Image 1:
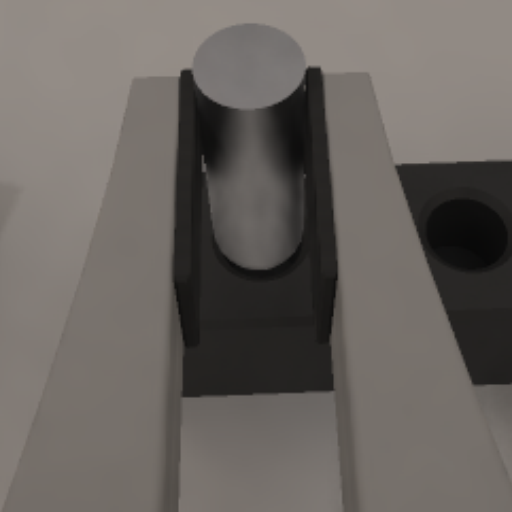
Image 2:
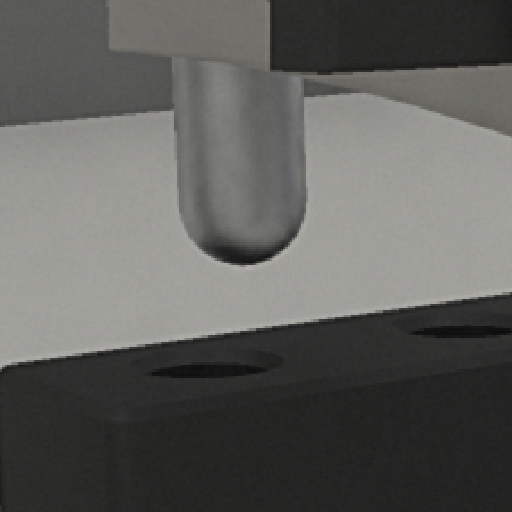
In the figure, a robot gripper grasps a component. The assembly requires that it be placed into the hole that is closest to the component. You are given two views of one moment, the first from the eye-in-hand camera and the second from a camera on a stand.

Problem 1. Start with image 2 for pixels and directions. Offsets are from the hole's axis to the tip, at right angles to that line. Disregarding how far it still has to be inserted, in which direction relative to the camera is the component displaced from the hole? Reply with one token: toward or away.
toward
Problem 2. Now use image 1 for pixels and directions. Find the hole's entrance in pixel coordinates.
(261, 236)
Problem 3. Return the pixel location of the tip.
(259, 246)
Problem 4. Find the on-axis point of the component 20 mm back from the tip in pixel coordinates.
(255, 168)
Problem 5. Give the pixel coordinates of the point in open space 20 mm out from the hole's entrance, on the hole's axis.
(257, 165)
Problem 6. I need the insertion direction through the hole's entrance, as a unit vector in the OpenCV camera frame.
[0.01, 0.64, 0.77]
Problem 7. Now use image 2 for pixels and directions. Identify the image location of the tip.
(244, 263)
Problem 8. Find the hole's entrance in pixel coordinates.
(206, 362)
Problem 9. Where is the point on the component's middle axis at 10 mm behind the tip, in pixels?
(240, 164)
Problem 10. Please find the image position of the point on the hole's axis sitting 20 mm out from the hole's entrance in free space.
(199, 172)
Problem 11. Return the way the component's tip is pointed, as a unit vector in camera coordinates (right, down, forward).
[0.04, 0.99, 0.09]
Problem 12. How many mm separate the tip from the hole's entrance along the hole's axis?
11 mm
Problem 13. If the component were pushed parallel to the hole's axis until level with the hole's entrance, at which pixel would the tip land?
(248, 375)
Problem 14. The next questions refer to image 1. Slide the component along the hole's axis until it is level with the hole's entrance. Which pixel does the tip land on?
(261, 283)
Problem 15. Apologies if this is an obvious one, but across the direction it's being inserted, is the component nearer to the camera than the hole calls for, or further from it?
nearer
